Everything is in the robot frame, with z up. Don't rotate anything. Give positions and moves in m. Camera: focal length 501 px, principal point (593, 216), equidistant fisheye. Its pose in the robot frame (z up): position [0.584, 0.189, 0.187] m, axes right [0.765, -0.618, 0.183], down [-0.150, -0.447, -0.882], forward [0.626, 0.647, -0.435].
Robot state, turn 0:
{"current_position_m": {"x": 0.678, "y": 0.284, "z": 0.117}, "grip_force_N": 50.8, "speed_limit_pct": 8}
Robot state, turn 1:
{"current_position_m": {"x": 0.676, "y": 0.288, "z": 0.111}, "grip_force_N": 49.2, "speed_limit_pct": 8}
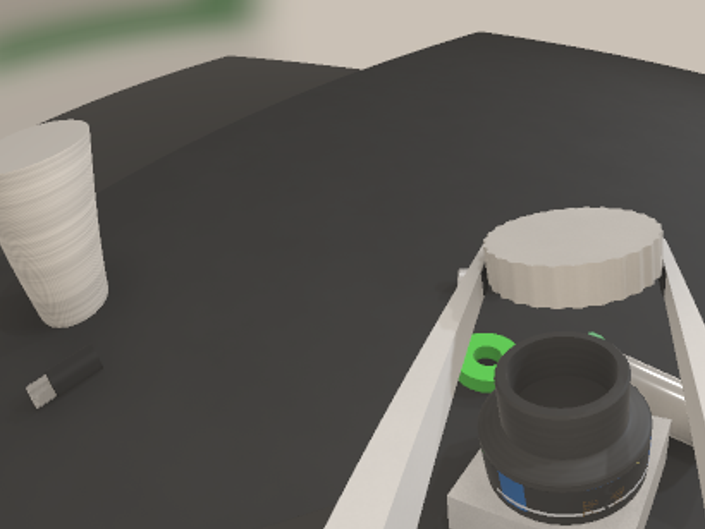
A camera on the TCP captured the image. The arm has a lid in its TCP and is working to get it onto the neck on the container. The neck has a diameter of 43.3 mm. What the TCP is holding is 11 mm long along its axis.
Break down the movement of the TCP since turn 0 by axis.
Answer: {"x": -0.002, "y": 0.004, "z": -0.006}

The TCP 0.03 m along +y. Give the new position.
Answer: {"x": 0.676, "y": 0.318, "z": 0.111}

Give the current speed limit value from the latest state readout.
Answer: 8%

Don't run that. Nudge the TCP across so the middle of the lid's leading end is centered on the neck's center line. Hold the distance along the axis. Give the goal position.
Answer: {"x": 0.671, "y": 0.289, "z": 0.110}
